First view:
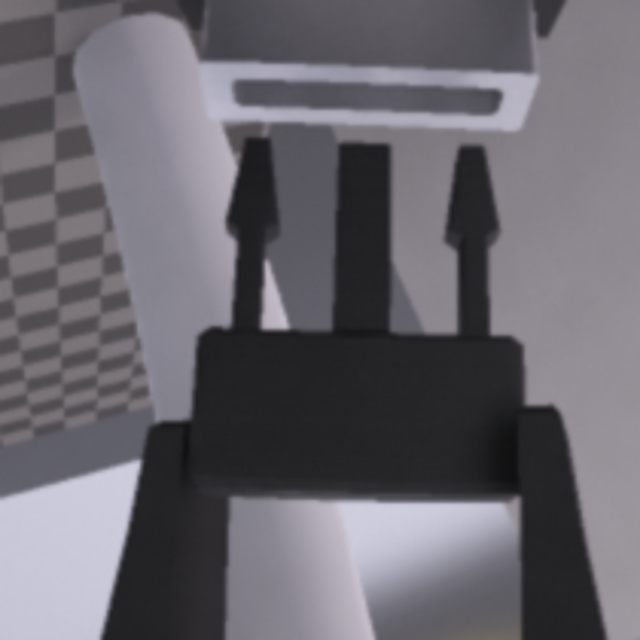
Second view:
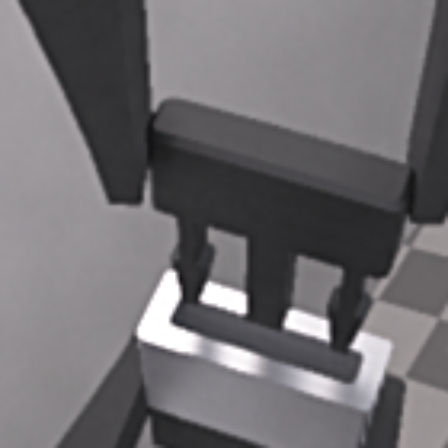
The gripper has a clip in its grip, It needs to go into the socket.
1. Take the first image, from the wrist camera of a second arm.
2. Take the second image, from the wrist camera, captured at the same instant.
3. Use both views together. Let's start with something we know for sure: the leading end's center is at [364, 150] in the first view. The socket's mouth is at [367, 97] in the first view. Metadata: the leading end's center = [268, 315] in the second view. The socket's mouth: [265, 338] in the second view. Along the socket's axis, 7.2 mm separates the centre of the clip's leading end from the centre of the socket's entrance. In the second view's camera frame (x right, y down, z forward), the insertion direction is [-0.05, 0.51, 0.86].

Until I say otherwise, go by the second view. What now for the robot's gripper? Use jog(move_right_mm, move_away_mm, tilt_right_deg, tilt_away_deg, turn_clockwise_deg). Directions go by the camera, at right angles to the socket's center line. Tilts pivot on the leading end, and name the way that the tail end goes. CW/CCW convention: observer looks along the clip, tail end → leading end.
jog(-0.2, 0.0, 0, 0, 0)
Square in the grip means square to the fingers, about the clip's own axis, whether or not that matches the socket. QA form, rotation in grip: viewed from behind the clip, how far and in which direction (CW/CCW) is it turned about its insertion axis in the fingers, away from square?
16° CW
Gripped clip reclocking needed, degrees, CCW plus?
+16°
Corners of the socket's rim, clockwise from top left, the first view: [230, 78], [505, 88], [497, 116], [234, 106]
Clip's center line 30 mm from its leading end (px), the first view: [359, 404]
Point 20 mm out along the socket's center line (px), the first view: [363, 253]
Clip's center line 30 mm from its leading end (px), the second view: [276, 194]
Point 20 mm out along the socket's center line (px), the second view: [270, 267]
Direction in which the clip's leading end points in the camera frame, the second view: [-0.04, 0.50, 0.86]
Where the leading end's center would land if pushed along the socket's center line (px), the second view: [266, 339]
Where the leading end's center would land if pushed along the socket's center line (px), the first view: [365, 97]
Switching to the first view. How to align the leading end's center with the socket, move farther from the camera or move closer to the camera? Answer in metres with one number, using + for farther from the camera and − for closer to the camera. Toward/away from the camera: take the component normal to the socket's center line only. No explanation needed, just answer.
0.0000
